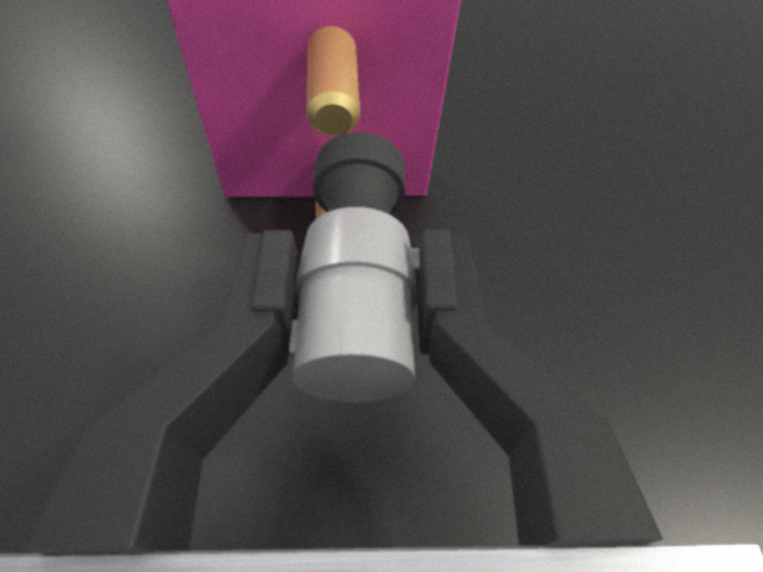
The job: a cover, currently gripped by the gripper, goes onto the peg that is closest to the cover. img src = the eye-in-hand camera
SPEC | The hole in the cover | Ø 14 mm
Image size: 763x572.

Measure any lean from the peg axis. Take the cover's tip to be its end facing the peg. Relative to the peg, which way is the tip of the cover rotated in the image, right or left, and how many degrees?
Right, 4 degrees
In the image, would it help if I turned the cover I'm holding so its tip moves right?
No
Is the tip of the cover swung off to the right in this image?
Yes.
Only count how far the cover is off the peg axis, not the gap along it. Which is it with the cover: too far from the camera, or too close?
Too far from the camera, 5.6 mm.
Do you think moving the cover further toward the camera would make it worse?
No
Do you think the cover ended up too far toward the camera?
No
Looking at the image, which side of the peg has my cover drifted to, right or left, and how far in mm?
Right, 6.2 mm
